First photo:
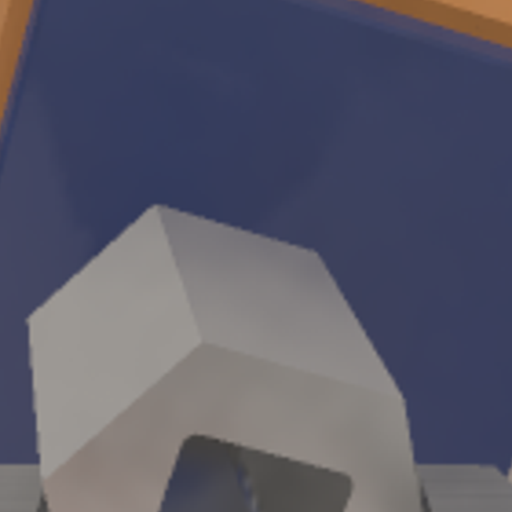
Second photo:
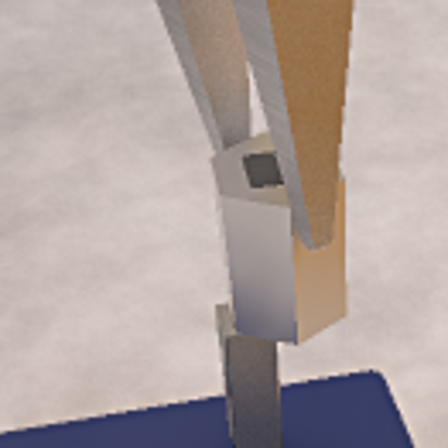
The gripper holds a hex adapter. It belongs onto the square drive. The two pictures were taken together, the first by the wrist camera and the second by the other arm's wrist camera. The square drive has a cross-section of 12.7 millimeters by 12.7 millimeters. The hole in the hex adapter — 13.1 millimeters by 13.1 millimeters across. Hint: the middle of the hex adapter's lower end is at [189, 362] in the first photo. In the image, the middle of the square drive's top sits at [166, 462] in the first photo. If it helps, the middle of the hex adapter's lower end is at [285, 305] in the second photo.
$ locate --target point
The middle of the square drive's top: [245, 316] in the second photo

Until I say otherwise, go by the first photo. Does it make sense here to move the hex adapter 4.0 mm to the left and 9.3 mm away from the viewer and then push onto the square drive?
Yes. It's already straight, so go ahead.
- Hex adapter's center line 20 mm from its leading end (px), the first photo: [216, 447]
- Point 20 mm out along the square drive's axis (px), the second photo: [238, 243]
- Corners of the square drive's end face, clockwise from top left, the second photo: [214, 304], [266, 296], [276, 328], [223, 337]
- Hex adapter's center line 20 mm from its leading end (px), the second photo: [280, 234]
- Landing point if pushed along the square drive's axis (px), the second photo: [286, 307]
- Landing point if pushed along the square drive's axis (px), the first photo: [189, 360]
